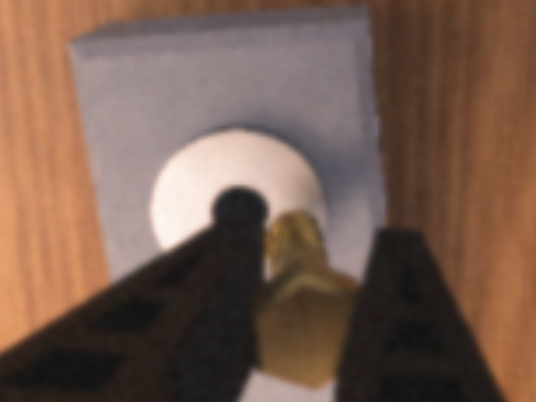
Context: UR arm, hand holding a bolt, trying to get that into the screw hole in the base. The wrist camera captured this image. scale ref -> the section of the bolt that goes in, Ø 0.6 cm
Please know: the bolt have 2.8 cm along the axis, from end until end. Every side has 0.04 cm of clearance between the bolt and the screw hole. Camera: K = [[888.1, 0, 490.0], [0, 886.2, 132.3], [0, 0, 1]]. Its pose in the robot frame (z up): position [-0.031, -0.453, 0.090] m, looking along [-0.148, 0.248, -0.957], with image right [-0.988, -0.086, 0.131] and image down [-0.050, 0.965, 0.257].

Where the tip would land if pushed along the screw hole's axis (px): (298, 216)

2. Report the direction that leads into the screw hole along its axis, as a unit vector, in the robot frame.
[0.00, 0.00, -1.00]
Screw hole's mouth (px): (240, 212)
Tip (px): (294, 233)
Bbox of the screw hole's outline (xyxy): [210, 185, 270, 239]

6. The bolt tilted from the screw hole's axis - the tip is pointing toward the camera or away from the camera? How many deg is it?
Away, 5°

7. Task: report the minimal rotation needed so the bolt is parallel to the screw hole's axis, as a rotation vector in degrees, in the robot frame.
[-3, 7, 0]
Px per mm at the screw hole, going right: 8.8
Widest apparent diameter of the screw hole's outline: 60 px
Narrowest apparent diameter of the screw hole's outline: 54 px

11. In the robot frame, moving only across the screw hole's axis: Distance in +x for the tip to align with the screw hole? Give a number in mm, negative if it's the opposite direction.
6.7

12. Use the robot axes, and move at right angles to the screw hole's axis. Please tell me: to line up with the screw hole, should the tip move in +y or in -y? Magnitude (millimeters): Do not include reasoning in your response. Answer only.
-y, 0.2 mm
